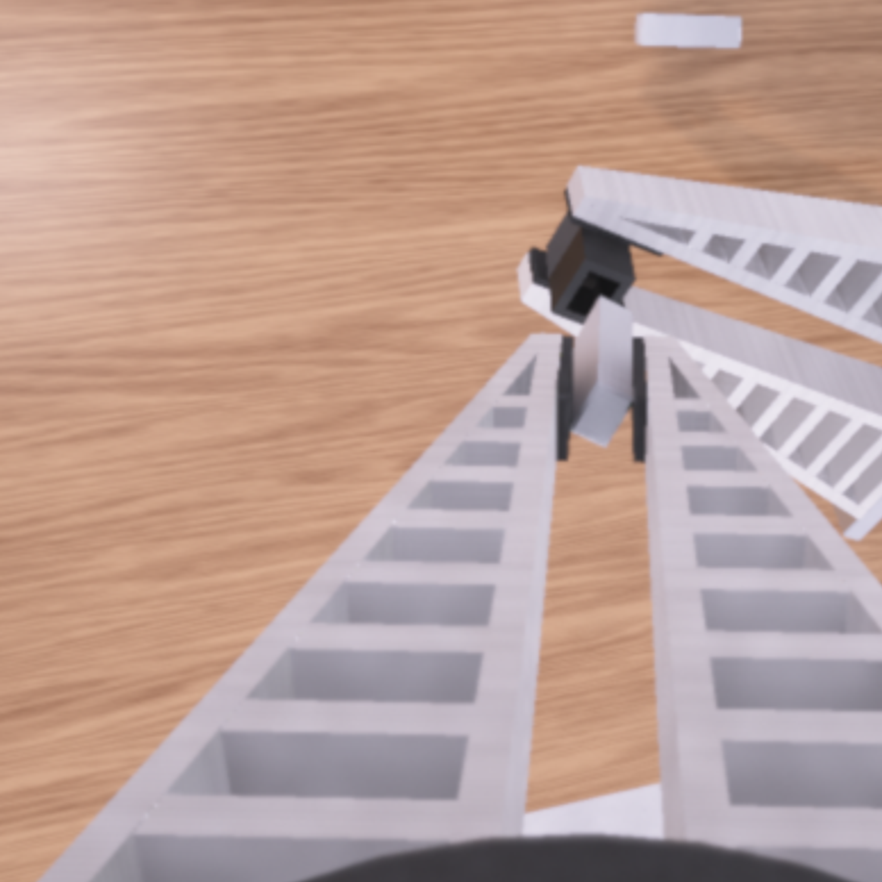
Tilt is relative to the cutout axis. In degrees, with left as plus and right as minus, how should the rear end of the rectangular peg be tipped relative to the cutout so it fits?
-4°
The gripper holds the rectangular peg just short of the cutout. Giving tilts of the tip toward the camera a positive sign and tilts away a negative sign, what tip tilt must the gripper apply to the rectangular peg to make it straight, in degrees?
+15°
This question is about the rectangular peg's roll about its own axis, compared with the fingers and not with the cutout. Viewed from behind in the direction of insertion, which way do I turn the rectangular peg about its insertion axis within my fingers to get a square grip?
Anticlockwise
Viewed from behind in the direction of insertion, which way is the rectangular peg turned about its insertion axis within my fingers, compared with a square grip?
Clockwise
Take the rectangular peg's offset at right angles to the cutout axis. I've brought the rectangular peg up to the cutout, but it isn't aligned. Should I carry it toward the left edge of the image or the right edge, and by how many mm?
The left edge, 1.3 mm
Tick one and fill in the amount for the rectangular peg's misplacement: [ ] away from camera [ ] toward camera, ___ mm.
Toward camera, 1.6 mm
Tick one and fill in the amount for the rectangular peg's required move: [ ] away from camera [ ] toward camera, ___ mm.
Away from camera, 1.6 mm
